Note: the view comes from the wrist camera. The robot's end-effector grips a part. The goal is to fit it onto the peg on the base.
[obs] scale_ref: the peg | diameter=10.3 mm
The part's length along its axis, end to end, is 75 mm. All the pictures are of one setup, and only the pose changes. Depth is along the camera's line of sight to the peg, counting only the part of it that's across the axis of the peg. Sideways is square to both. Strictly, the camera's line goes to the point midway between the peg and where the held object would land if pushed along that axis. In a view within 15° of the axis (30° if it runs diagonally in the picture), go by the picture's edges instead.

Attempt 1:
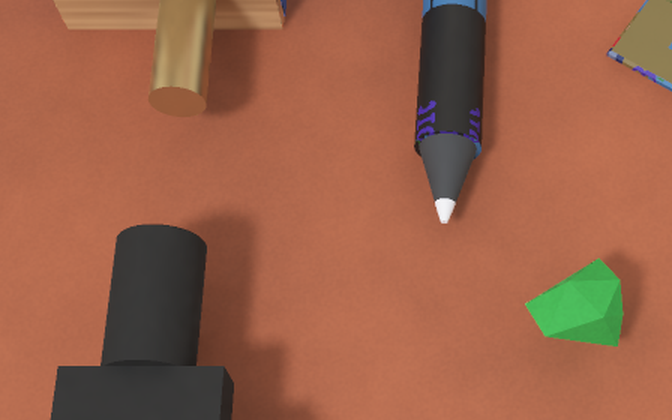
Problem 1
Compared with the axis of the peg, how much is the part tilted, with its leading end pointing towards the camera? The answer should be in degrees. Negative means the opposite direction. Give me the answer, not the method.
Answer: 0

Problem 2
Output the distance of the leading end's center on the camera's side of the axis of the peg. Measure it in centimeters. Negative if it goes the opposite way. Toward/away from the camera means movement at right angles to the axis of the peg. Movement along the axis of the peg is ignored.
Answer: 0.0

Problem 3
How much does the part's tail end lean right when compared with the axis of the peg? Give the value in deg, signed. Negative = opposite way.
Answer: 0

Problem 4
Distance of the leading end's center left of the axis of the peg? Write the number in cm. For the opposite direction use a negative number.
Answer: 0.0

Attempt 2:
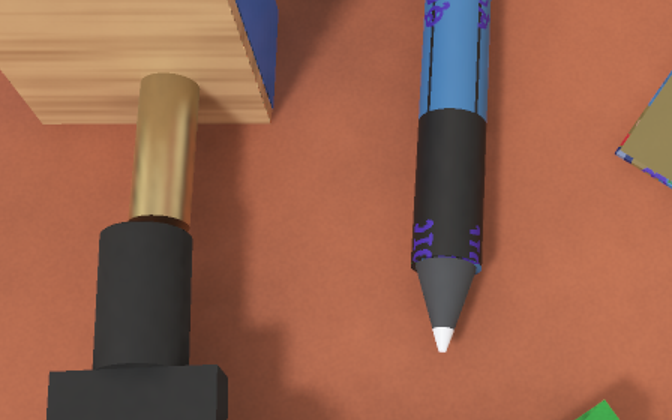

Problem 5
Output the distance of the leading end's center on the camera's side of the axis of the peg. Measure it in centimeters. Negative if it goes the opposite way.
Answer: +0.1

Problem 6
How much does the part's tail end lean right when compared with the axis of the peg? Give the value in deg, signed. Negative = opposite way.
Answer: +2

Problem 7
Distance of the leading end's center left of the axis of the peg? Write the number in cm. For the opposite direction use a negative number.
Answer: +0.2

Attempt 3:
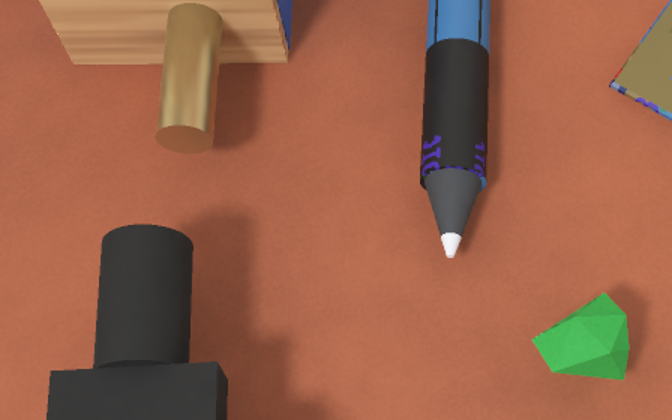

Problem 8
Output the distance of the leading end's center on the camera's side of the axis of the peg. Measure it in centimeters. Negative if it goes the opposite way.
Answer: +0.3

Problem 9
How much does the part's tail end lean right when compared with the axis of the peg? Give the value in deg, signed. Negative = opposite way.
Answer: +3

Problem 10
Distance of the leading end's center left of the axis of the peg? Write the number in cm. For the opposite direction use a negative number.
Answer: +0.4

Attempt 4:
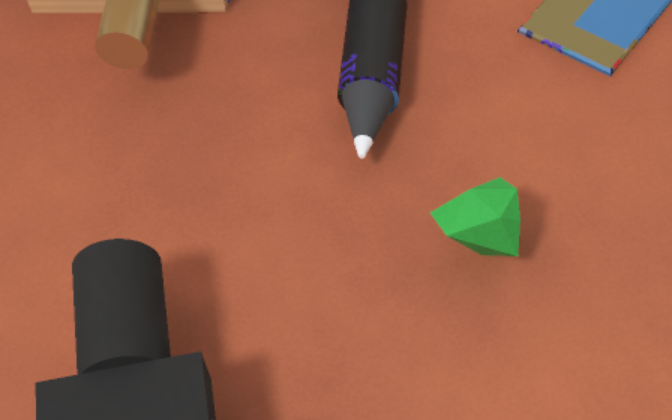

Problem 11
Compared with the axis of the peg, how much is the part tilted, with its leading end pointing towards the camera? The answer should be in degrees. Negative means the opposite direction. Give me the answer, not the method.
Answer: -5

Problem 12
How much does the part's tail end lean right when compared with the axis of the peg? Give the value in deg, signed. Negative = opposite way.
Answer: +11

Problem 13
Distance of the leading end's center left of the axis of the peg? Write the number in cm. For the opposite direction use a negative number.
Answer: -0.7

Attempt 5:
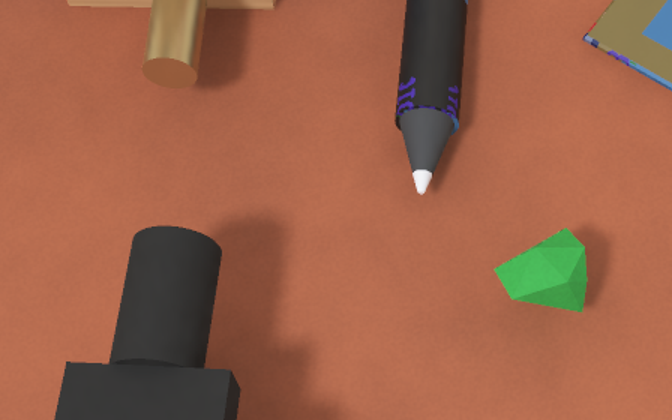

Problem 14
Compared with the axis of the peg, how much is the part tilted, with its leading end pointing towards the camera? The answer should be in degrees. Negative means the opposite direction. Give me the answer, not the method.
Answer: -1

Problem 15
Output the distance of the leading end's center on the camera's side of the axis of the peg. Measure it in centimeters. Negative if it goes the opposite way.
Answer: +0.7

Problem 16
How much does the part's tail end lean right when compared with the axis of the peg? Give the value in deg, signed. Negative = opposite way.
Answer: -2

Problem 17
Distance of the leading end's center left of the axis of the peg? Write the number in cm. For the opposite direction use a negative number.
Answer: -0.6

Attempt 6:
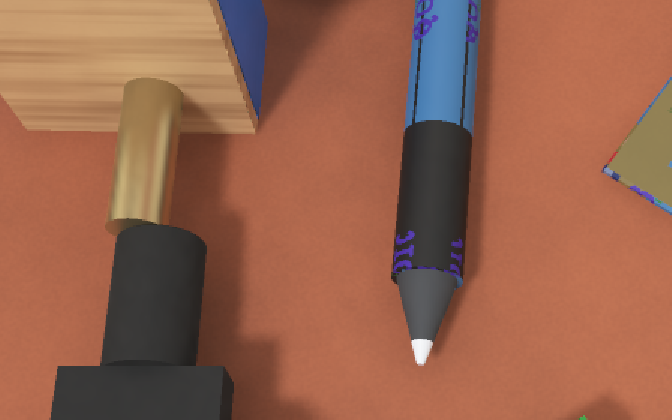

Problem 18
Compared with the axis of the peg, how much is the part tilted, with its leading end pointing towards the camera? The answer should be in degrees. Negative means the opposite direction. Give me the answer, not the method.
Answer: -3

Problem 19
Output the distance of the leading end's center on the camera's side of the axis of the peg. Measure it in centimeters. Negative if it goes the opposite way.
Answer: -0.3

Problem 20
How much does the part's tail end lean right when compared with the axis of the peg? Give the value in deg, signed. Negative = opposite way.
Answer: +1

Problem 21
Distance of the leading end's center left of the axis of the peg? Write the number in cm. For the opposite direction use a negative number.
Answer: -0.4

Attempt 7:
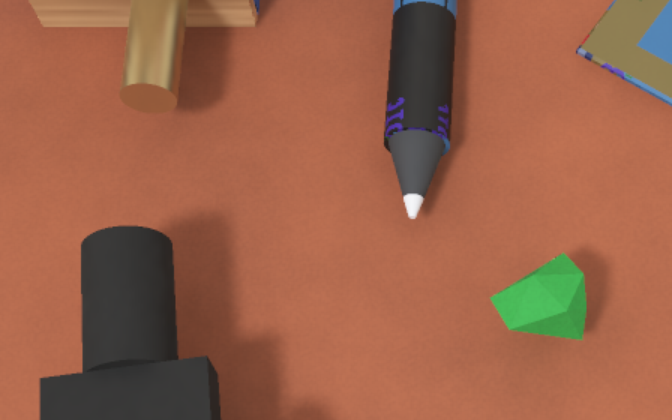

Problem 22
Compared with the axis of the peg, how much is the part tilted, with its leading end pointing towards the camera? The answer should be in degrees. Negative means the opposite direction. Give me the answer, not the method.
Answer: -3

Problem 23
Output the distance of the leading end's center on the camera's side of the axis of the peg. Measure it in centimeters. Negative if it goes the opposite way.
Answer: +0.2

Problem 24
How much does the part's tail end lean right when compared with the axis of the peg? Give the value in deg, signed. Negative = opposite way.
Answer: +7

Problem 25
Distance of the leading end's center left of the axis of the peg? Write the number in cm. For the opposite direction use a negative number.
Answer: +0.1

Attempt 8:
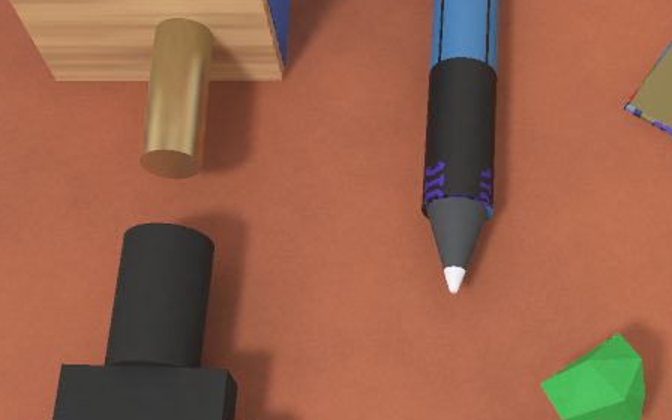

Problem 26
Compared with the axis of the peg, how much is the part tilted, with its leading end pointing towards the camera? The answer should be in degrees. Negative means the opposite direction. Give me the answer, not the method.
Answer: +2

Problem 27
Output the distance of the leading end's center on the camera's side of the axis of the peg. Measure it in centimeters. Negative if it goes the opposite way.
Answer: -0.5

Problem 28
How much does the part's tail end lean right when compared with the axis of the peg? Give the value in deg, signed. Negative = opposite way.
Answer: -2

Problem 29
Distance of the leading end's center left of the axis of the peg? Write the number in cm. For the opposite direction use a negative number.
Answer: -0.1
